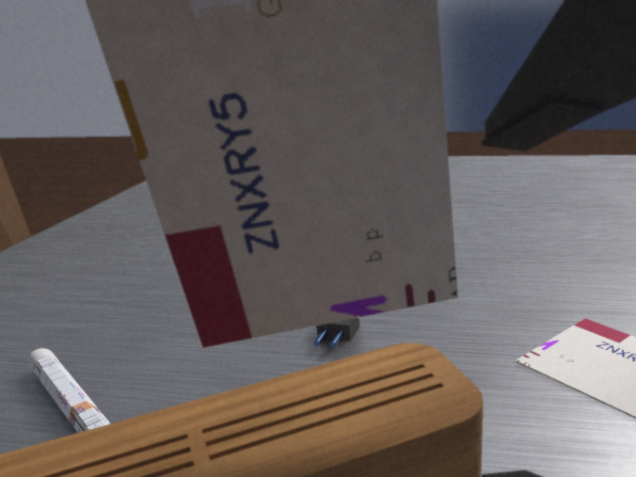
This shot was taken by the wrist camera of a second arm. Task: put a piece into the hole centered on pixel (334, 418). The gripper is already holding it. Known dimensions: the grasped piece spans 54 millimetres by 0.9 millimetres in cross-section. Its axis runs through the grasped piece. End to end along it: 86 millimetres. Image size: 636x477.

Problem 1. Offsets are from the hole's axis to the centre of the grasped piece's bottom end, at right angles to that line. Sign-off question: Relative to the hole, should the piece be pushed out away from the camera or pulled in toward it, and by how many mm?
In toward the camera, 3.5 mm
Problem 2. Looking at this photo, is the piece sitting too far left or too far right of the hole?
It's sitting too far right.
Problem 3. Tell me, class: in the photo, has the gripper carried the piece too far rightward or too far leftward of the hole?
It has carried it too far rightward.
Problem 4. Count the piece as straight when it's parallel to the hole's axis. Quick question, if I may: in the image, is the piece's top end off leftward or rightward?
It is off 4° leftward.
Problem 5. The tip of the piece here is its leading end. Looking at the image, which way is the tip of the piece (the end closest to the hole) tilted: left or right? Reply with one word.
right
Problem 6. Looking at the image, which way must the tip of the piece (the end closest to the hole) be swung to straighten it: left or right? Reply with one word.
left
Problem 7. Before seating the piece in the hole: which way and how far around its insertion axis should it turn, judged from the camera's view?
counterclockwise 14°
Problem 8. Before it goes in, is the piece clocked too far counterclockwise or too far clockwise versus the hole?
clockwise
